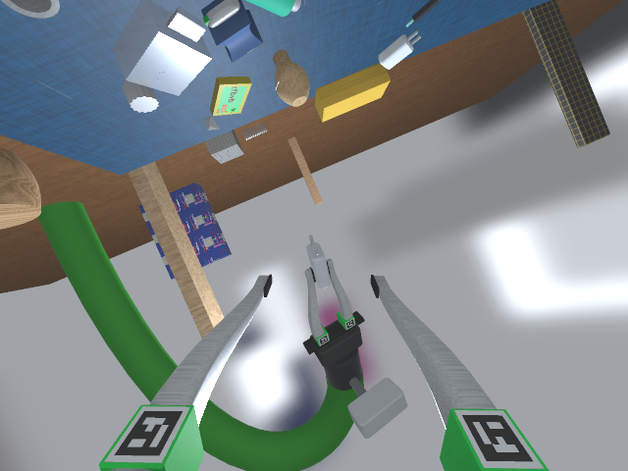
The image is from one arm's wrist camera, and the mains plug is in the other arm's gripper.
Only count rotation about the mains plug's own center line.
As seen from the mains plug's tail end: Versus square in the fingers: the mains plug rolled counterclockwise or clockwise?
counterclockwise
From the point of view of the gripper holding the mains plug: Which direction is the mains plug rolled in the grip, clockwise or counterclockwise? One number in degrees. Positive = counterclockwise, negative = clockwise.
14
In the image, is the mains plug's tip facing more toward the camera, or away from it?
toward
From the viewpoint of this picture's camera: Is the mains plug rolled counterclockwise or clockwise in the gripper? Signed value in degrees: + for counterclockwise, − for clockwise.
-14
